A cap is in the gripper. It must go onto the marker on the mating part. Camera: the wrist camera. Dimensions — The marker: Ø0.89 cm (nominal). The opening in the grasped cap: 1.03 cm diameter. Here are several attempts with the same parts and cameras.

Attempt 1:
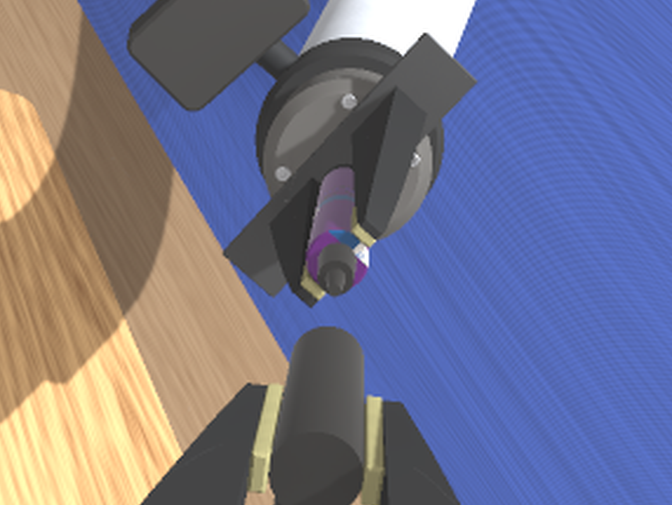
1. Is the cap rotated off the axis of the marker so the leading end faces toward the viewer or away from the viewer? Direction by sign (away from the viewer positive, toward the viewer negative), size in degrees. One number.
0
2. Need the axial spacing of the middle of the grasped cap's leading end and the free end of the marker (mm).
41 mm

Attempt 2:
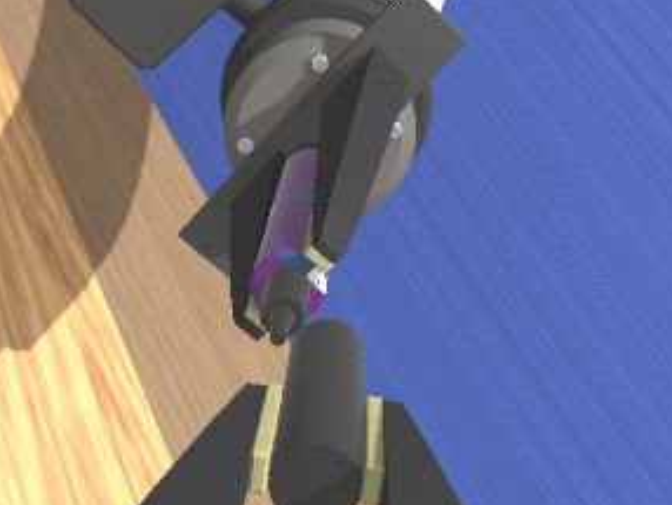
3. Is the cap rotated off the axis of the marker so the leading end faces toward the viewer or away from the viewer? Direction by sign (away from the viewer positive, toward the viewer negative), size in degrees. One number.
1
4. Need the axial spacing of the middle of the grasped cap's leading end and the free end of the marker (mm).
0 mm

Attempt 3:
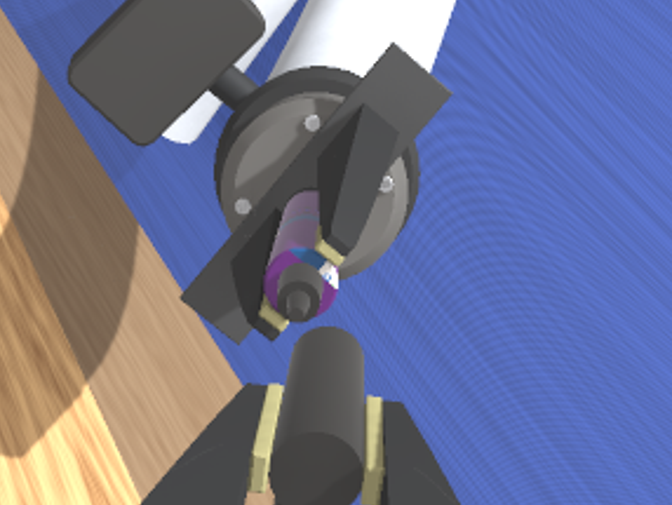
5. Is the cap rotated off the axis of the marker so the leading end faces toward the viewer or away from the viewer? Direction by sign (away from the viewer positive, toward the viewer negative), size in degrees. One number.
-4
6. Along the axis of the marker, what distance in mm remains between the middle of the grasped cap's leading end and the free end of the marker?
Can't tell exactly from nearly end-on: about 0 to 15 mm. A side view would help.
